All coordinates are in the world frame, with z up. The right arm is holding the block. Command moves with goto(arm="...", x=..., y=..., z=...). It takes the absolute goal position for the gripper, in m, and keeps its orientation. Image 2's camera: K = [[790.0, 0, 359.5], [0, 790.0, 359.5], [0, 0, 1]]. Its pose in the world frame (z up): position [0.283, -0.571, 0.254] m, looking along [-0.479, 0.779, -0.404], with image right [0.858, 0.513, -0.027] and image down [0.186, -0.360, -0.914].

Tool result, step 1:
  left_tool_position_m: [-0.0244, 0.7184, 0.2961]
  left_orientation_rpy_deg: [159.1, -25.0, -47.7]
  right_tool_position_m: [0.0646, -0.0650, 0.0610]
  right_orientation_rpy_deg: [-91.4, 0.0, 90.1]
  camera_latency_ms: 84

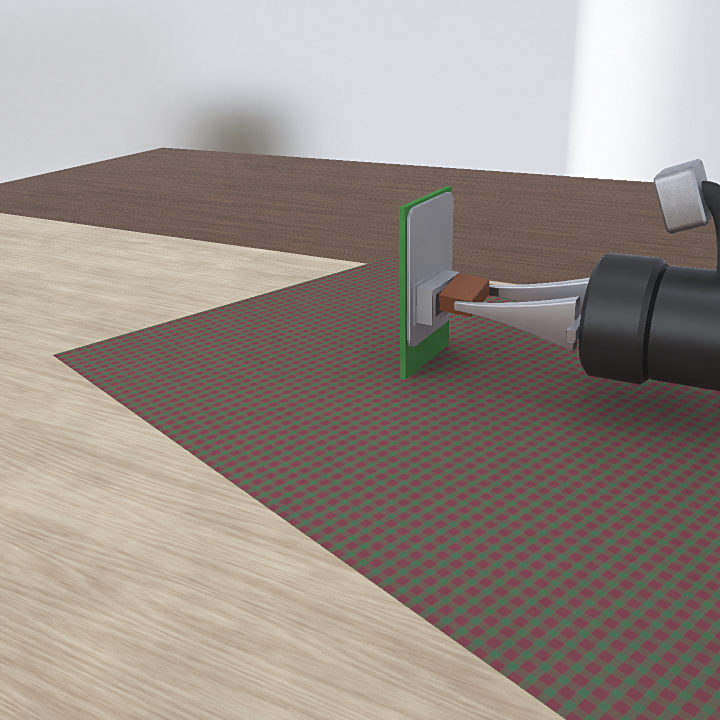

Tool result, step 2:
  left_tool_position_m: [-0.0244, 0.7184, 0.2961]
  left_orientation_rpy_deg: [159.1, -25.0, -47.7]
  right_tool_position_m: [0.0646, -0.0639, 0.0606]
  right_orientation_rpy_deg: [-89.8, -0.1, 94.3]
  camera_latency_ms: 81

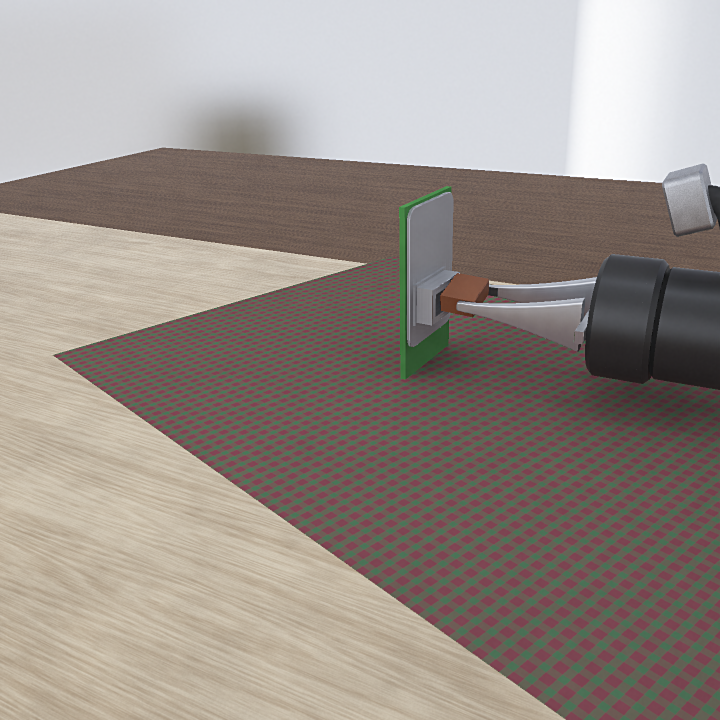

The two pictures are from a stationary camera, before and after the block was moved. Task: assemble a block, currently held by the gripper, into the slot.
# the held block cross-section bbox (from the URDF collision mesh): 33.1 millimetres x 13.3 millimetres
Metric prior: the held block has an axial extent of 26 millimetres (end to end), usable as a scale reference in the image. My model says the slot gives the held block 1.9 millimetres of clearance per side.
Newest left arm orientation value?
[159.1, -25.0, -47.7]

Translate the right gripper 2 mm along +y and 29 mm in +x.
goto(arm="right", x=0.0936, y=-0.0619, z=0.0606)
